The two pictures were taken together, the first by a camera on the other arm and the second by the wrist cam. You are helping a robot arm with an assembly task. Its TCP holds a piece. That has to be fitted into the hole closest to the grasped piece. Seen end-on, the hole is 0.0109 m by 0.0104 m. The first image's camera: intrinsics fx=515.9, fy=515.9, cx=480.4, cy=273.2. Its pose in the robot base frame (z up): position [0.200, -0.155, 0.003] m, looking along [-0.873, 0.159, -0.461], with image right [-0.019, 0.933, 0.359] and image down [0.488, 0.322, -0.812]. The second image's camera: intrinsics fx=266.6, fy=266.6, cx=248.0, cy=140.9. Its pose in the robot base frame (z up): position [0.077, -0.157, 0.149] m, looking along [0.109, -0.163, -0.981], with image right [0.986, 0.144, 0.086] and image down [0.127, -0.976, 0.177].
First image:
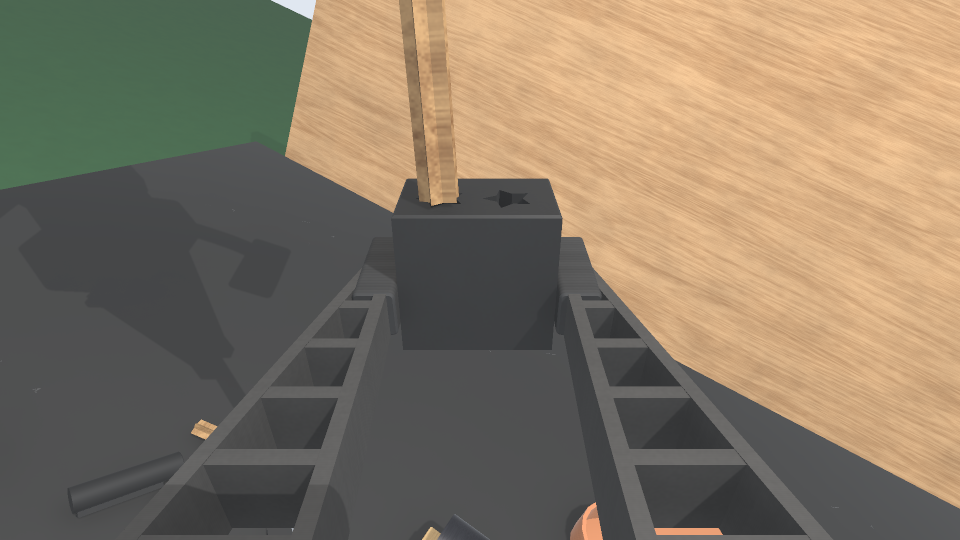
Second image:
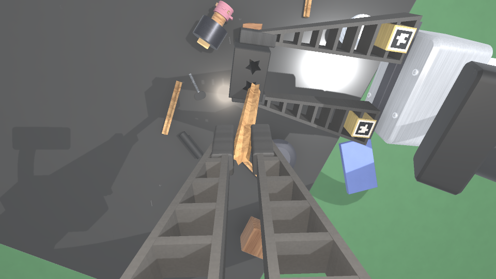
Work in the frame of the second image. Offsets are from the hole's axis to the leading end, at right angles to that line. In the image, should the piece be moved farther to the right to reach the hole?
No

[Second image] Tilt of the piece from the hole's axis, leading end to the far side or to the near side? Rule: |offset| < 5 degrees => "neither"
neither

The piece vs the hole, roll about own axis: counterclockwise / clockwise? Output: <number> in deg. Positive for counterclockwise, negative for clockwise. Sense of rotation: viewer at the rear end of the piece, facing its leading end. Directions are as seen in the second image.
-2

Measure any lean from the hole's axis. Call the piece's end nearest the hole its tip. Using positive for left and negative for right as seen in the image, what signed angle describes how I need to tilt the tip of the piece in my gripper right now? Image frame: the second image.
8°

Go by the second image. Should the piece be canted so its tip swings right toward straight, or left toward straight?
Left

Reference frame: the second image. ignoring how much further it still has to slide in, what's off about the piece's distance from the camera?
it's too far

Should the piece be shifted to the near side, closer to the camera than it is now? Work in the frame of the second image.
Yes
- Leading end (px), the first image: [440, 200]
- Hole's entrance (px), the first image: [441, 198]
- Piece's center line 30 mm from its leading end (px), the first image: [427, 46]
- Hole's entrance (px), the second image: [250, 87]
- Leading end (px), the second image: [254, 88]
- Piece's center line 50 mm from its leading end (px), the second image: [247, 123]
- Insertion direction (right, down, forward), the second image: [-0.03, -0.52, 0.86]
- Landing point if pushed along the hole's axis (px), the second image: [254, 87]
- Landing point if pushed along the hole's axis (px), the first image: [440, 203]

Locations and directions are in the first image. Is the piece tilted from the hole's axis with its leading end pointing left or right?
Right

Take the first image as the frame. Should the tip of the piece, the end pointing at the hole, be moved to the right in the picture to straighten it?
No
